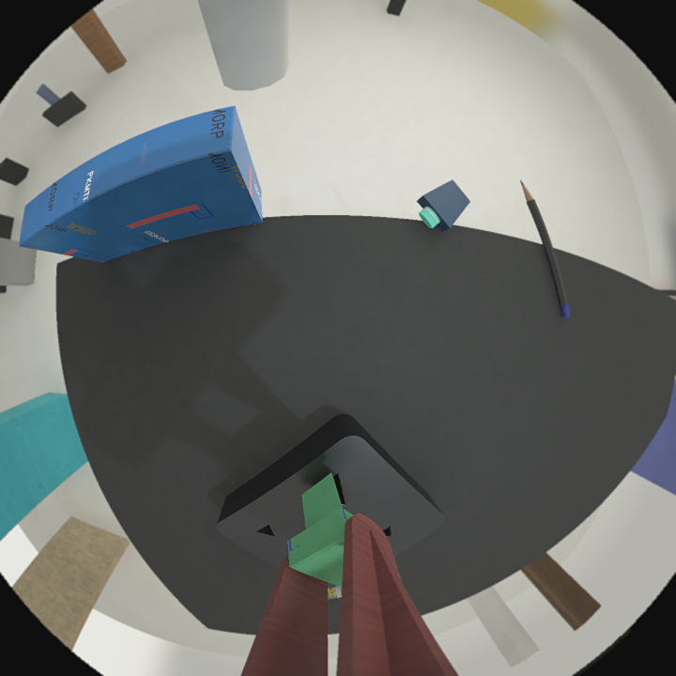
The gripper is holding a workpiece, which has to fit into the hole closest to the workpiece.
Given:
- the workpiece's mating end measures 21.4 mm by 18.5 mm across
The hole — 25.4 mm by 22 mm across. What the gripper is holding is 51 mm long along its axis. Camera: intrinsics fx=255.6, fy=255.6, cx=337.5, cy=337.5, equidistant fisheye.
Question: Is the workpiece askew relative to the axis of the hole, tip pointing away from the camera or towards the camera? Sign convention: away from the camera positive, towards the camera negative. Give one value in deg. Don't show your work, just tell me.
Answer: 0
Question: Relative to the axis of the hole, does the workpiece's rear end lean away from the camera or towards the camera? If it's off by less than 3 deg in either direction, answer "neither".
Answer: neither
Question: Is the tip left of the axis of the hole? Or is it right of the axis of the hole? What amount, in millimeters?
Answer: 2.4 mm left
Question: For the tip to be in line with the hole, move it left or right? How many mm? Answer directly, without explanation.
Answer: 2.4 mm right
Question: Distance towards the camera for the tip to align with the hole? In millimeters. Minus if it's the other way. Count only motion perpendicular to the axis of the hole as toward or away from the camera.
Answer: -6.8
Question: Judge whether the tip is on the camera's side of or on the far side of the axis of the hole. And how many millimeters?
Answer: 6.8 mm to the camera's side
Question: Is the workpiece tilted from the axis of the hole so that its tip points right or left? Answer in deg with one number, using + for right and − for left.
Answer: -3
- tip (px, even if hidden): [324, 488]
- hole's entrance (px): [329, 493]
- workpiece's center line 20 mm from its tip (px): [330, 513]
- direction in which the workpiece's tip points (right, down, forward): [-0.19, -0.10, 0.98]
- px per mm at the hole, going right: 1.8
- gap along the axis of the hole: 3.6 mm
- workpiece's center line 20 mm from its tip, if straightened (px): [328, 514]
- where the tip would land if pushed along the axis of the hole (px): [323, 484]
